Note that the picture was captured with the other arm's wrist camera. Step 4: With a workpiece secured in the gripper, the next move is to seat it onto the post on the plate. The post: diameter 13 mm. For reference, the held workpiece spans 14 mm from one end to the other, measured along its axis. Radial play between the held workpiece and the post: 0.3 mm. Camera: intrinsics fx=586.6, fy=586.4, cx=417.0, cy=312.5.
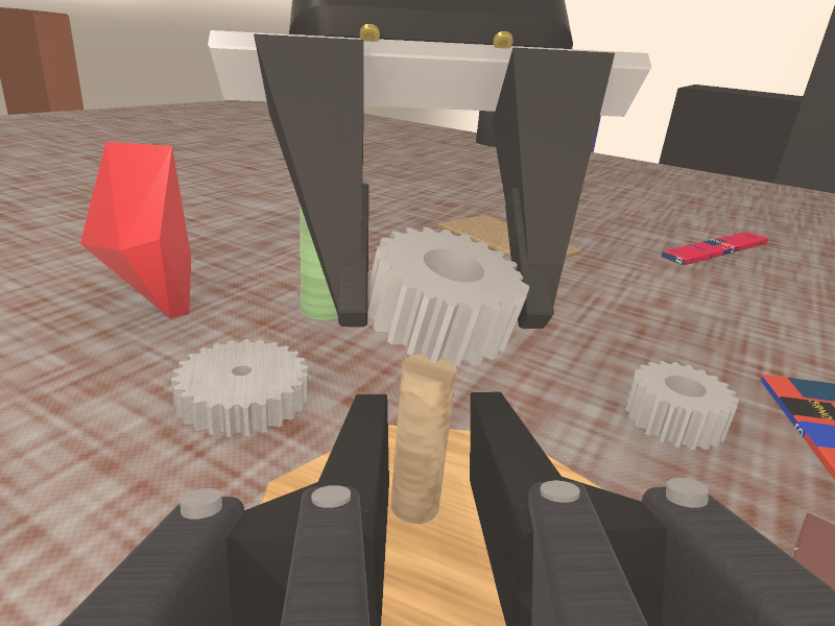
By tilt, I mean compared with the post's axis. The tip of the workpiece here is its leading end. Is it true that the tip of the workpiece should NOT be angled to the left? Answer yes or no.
yes
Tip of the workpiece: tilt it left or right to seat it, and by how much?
Right by 9.7°
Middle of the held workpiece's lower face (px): [437, 317]
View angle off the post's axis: 59.0 deg
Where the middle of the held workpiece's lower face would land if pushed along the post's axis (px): [432, 366]
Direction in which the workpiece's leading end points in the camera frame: [-0.24, 0.81, 0.54]
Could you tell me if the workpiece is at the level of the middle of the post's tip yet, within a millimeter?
No
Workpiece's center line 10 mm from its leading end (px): [449, 280]
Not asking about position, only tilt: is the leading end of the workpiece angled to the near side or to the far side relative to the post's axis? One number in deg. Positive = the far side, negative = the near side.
6.9
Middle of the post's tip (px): [429, 367]
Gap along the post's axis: 13.0 mm
